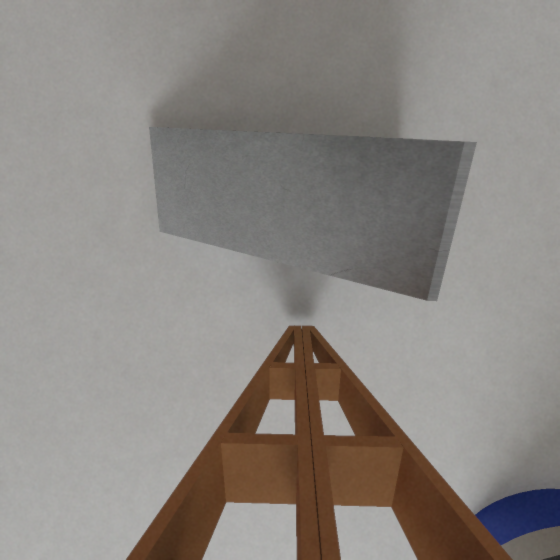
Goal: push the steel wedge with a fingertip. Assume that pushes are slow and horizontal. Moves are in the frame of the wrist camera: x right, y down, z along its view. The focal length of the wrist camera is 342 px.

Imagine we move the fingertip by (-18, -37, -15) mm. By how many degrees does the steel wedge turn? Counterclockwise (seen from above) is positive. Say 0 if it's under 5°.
-24
